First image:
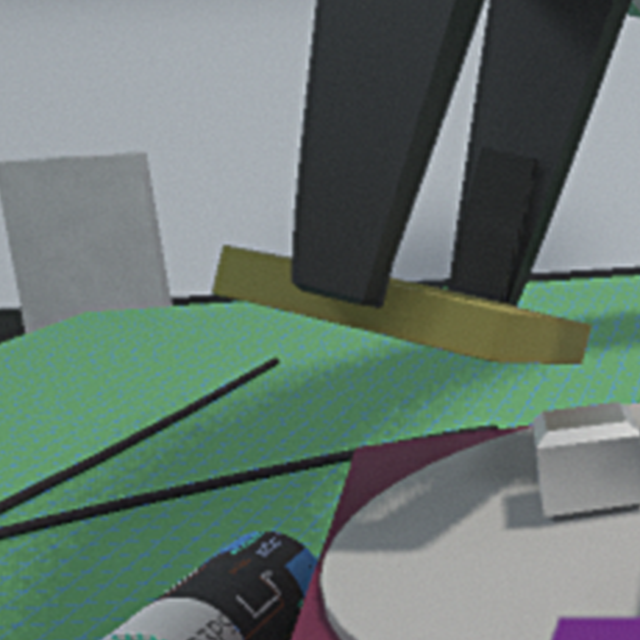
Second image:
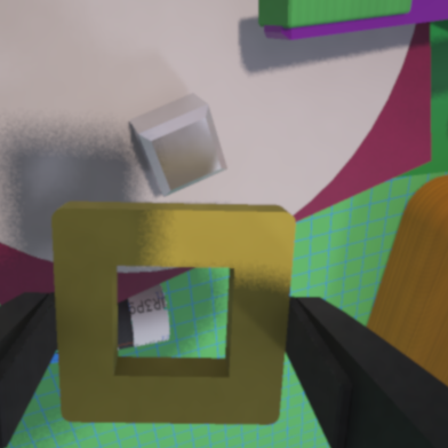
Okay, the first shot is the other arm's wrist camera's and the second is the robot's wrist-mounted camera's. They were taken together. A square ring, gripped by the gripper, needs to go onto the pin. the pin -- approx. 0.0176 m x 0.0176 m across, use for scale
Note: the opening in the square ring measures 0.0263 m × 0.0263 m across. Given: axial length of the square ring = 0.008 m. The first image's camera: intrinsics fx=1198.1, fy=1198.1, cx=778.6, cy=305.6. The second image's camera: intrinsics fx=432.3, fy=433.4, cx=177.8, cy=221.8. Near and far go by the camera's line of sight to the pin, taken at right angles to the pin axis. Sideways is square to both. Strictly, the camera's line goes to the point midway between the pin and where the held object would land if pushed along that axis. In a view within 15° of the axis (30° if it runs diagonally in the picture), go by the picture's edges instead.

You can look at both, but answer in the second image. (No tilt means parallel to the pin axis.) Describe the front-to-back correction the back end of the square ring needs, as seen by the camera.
Leaning away from the camera

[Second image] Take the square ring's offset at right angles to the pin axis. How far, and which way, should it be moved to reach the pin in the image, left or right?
20.5 mm right

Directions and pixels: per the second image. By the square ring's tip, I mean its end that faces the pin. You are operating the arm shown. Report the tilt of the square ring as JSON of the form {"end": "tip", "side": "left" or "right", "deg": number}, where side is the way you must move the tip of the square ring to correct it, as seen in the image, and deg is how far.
{"end": "tip", "side": "left", "deg": 6}

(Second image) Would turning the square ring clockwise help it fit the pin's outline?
No.

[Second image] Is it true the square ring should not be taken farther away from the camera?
Yes
